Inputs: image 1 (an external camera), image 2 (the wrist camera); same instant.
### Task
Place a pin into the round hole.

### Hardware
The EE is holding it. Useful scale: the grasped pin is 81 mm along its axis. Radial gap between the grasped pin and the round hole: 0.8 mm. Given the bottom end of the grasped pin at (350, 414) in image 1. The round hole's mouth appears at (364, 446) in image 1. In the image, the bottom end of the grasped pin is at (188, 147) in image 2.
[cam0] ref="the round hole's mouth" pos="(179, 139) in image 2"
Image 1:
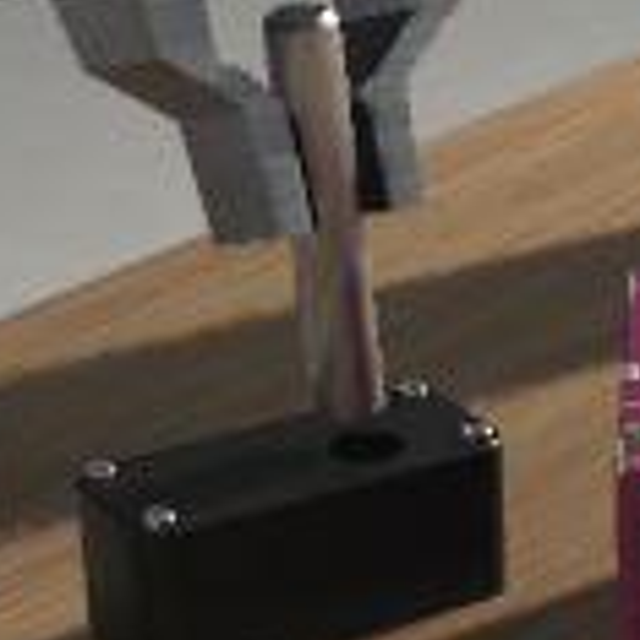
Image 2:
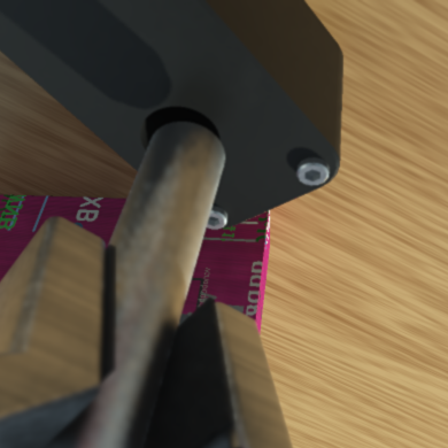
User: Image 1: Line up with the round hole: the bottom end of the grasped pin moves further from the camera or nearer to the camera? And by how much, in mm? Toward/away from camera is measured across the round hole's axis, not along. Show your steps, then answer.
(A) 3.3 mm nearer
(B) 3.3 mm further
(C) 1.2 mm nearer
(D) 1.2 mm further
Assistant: Image 1: leading end at (350, 414), round hole at (364, 446)
Image 2: leading end at (188, 147), round hole at (179, 139)
Let g be the gap along the axis, d the offset away from image 1's camera, and s the offset to the right in image 1
s ≈ -2.4 mm
In image 1 it looks 6.3 mm out along the axis: 0.91 g + 0.41 d = 6.3
In image 2 it looks 2.0 mm across the axis (right is positive): 0.91 d + 0.41 s = 2.0
Solving: g = 5.4 mm, d = 3.3 mm
So: A
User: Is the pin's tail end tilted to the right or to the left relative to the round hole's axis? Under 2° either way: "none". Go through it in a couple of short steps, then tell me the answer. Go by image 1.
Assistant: Leading end at (350, 414)
50 mm back along its center line: (319, 171)
If it were straight, that would be at (335, 166)
The difference has a component of 16.9 px to the left
At about 5.48 px/mm, that's 16.9 / 5.48 = 3.1 mm
Its tail end leans asin(3.1 / 50) = 4° that way, so its leading end points to the right
So: left
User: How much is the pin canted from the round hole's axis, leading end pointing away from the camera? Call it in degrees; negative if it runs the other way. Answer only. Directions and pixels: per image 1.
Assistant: 3
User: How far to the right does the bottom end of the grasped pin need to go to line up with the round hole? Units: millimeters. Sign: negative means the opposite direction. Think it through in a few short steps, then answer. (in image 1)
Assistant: Leading end at (350, 414), round hole at (364, 446)
Gap along the axis ≈ 5.5 mm
Pushed straight in, it lands at (351, 440)
Its miss has a component of 12.4 px to the left
Scale that way ≈ 5.24 px/mm
Offset = 12.4 / 5.24 = 2.4 mm
So: 2.4
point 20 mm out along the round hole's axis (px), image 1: (359, 350)
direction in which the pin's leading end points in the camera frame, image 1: [0.05, 0.85, 0.53]
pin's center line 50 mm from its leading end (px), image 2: (107, 383)
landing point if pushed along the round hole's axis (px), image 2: (193, 127)
